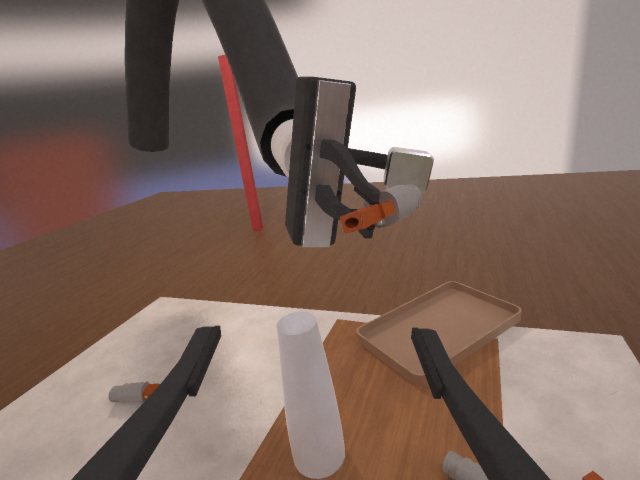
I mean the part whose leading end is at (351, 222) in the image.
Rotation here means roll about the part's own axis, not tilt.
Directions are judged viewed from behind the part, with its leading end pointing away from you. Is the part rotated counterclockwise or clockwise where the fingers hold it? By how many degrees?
Clockwise, 30°

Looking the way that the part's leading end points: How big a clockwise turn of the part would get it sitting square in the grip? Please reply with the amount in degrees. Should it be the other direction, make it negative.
-30

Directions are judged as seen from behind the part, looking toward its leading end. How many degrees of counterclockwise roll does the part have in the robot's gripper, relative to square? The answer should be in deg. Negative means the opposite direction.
-30
